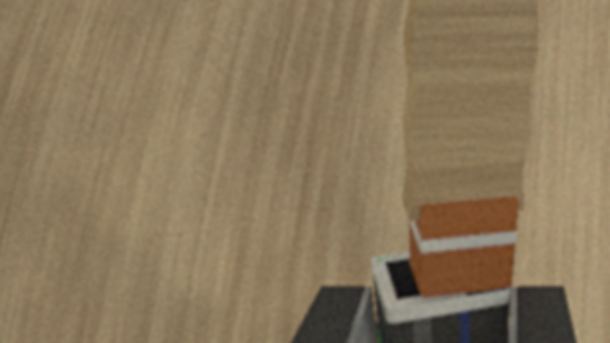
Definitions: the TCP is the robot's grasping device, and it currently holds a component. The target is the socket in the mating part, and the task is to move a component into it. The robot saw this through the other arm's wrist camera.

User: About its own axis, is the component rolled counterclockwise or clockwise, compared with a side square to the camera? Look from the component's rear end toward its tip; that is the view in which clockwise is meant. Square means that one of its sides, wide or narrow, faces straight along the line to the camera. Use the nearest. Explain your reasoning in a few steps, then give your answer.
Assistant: Across its tip, its midline runs from (417, 281) to (501, 272)
Square to the camera, that would run from (416, 275) to (503, 278)
So it's rolled about 15° counterclockwise
So: counterclockwise
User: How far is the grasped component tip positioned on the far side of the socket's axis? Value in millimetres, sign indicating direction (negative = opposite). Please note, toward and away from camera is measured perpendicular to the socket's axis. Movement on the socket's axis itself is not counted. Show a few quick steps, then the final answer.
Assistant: Tip at (459, 276), socket at (438, 272)
Gap along the axis ≈ 0.5 mm
Pushed straight in, it lands at (460, 279)
Its miss has a component of 7.1 px towards the camera
Scale that way ≈ 3.02 px/mm
Offset = 7.1 / 3.02 = 2.4 mm
So: -2.4
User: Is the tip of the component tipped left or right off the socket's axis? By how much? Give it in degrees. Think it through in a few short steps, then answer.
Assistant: Tip at (459, 276)
50 mm back along its center line: (471, 19)
If it were straight, that would be at (458, 20)
The difference has a component of 13.8 px right
At about 6.27 px/mm, that's 13.8 / 6.27 = 2.2 mm
Its rear end leans asin(2.2 / 50) = 3° that way, so its tip points left
So: left, 3°
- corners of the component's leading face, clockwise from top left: (412, 266), (493, 257), (509, 287), (423, 298)
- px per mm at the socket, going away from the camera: 3.0
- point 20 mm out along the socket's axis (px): (436, 181)
